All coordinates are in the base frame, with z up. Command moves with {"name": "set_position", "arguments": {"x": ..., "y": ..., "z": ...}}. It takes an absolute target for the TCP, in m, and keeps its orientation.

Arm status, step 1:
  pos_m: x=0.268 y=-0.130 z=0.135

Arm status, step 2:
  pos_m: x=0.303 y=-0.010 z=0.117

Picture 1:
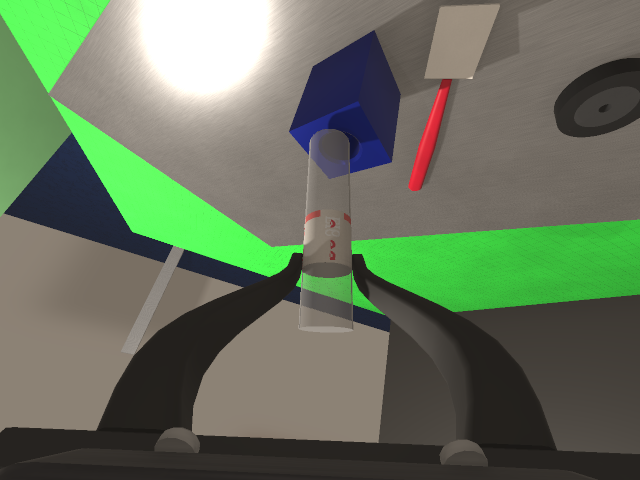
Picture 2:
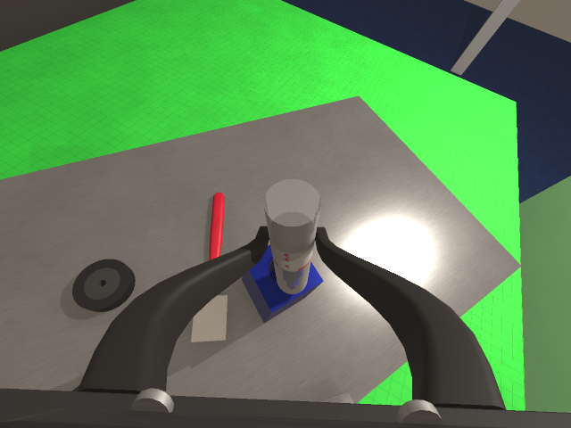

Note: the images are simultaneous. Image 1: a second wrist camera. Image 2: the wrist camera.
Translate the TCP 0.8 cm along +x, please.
{"name": "set_position", "arguments": {"x": 0.311, "y": -0.010, "z": 0.117}}
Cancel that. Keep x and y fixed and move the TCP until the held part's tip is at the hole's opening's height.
{"name": "set_position", "arguments": {"x": 0.303, "y": -0.010, "z": 0.110}}
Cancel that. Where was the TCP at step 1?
x=0.268 y=-0.130 z=0.135
